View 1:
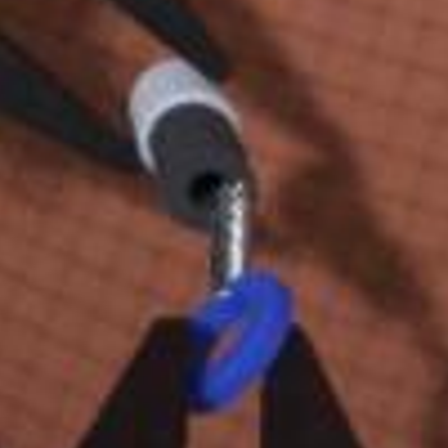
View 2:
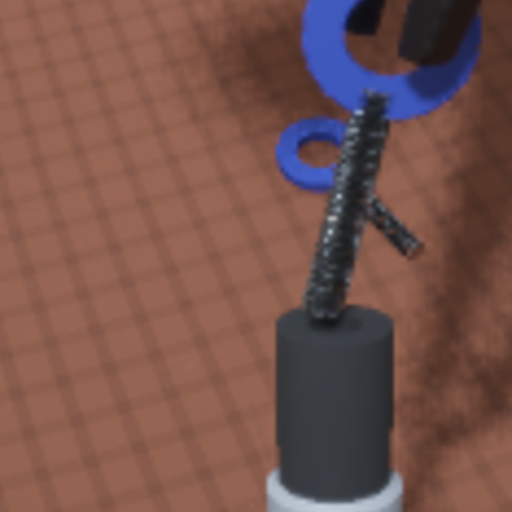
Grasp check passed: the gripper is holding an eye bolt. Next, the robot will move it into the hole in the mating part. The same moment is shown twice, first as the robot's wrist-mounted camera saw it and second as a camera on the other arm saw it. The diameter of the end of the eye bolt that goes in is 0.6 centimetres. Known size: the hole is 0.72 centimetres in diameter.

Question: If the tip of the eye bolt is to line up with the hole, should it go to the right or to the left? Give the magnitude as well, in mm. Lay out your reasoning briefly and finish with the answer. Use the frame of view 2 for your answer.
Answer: Leading end at (321, 309), hole at (334, 324)
Gap along the axis ≈ 0.8 mm
Pushed straight in, it lands at (321, 314)
Its miss has a component of 13.2 px to the left
Scale that way ≈ 7.54 px/mm
Offset = 13.2 / 7.54 = 1.8 mm
Answer: Right, 1.8 mm
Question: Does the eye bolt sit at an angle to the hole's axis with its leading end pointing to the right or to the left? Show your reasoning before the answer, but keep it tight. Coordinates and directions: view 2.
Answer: Leading end at (321, 309)
30 mm back along its center line: (373, 104)
If it were straight, that would be at (321, 97)
The difference has a component of 52.3 px to the right
At about 7.7 px/mm, that's 52.3 / 7.7 = 6.8 mm
Its tail end leans asin(6.8 / 30) = 13° that way, so its leading end points to the left
Answer: Left
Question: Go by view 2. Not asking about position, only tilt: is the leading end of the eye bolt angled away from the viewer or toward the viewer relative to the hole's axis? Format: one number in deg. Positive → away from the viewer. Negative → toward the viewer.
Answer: 2
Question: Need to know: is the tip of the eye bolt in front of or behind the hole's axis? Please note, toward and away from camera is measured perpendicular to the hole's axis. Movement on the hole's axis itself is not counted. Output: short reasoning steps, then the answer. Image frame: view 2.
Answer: View 2: leading end at (321, 309), hole at (334, 324)
View 1: leading end at (233, 196), hole at (209, 190)
Let g be the gap along the axis, d the offset away from view 2's camera, and s the offset to the right in view 2
s ≈ -1.7 mm
In view 2 it looks 2.0 mm out along the axis: 0.93 g + 0.38 d = 2.0
In view 1 it looks 2.0 mm out along the axis: 0.41 g + 0.78 d + 0.48 s = 2.0
Solving: g = 0.9 mm, d = 3.2 mm
Answer: Behind
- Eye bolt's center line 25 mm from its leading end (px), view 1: (229, 281)
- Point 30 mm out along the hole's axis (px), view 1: (238, 268)
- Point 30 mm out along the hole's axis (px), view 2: (335, 108)
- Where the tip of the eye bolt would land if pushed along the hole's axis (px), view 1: (232, 194)
